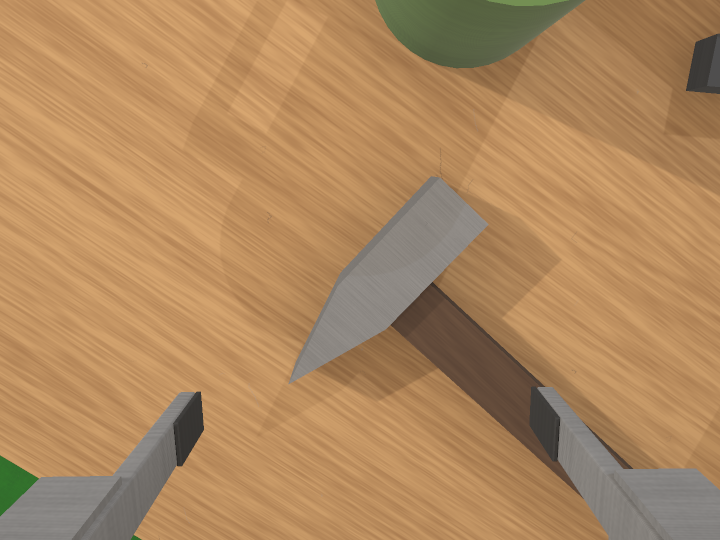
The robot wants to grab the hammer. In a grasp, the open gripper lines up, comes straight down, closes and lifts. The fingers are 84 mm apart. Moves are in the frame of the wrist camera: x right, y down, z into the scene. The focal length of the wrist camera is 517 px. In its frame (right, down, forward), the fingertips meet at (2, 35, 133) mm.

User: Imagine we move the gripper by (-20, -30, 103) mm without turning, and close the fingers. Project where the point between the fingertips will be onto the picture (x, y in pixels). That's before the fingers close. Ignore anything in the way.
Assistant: (319, 282)

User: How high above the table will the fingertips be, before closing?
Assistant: 8 mm

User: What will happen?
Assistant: A finger hits the hammer on the way in.

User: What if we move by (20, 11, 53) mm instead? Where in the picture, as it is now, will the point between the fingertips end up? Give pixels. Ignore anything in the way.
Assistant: (418, 397)

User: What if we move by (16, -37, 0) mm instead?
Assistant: (428, 265)

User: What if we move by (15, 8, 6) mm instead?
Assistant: (421, 431)

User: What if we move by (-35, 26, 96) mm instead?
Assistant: (285, 409)

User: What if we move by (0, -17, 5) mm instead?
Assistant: (365, 338)

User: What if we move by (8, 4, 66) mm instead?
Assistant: (383, 372)

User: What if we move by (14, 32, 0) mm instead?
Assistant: (420, 531)

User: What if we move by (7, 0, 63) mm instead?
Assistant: (382, 363)
